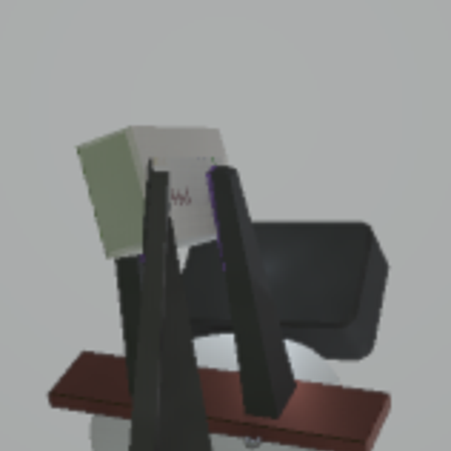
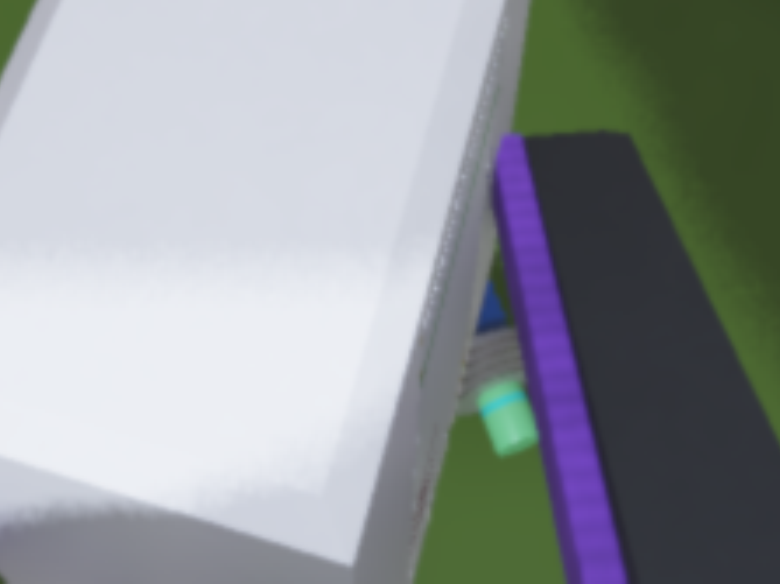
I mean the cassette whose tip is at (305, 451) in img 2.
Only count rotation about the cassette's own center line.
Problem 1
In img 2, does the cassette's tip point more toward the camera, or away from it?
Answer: away
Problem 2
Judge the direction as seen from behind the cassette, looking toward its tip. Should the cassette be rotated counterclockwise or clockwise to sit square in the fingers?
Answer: counterclockwise
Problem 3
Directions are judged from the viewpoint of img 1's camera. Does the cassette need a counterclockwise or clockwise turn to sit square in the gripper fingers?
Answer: clockwise
